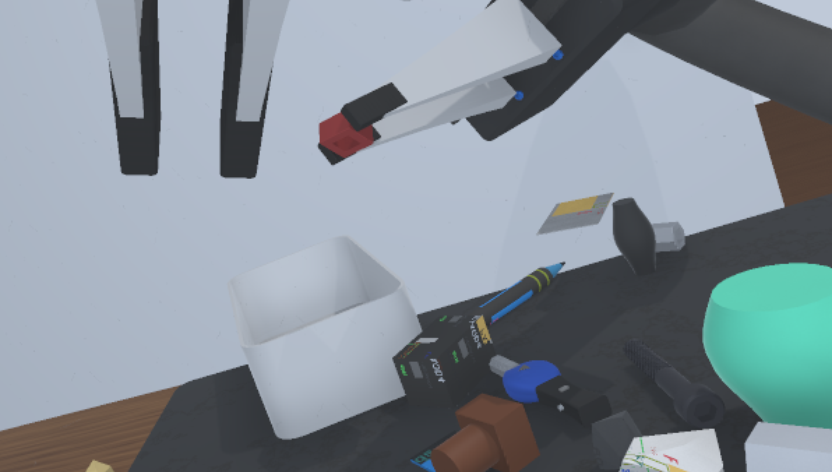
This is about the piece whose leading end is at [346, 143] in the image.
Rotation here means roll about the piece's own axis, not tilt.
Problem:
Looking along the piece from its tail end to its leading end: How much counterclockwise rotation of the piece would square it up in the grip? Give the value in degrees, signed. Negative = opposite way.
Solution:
-28

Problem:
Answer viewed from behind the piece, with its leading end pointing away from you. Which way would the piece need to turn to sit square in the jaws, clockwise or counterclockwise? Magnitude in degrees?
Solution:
28° clockwise
